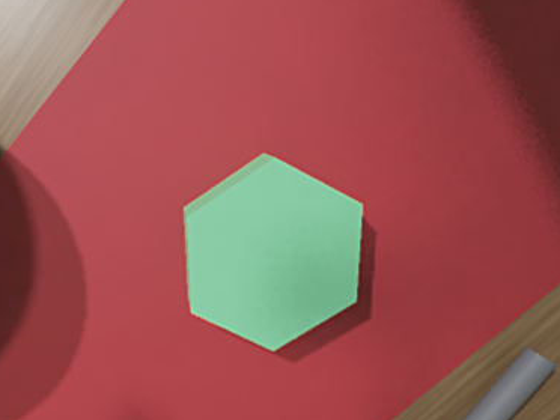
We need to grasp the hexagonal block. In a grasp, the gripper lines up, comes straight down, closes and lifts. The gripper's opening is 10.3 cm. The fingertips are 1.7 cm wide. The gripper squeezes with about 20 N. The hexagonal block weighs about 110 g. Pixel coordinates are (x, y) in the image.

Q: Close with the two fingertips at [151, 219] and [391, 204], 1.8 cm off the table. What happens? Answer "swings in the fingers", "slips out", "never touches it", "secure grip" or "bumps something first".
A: secure grip
